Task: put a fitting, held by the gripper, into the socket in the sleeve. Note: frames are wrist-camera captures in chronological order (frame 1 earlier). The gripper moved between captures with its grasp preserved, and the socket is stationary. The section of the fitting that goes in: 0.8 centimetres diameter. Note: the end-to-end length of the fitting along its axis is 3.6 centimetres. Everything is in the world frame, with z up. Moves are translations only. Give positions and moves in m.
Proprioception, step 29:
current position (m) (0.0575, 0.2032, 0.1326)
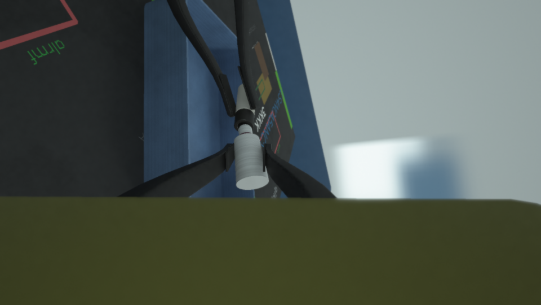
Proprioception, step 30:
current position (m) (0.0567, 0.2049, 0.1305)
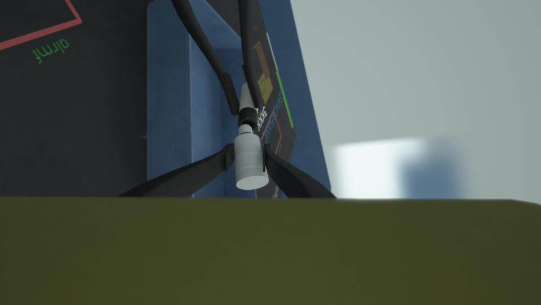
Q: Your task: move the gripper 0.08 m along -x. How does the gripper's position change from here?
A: (-0.0800, 0.0000, 0.0000)
